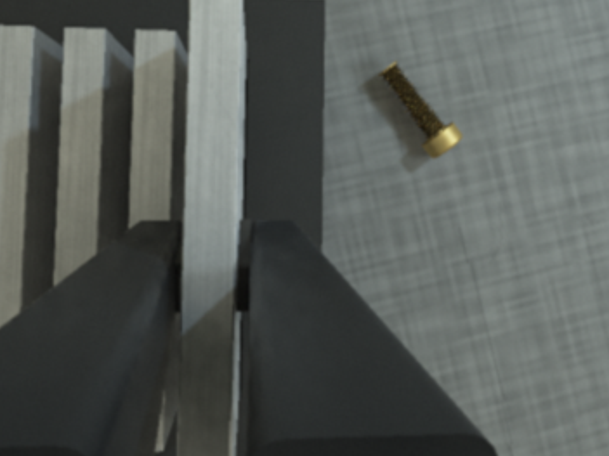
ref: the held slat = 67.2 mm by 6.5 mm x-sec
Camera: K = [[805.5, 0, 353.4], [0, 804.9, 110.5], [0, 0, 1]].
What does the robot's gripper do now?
It's lined up and straight, so guide it straight in.
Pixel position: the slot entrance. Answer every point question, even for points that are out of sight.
(226,225)
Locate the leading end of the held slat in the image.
(224,226)
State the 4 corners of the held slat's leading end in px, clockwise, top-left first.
(211,50), (245,51), (237,409), (202,410)
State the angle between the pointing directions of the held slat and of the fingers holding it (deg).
21.1°
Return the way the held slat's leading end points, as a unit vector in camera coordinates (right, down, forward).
[-0.12, 0.09, 0.99]
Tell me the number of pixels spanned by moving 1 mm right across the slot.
5.0
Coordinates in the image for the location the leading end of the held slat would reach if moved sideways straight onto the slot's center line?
(224,228)
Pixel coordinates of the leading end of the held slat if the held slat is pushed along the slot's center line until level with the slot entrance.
(226,223)
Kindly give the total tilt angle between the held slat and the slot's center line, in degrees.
0.0°
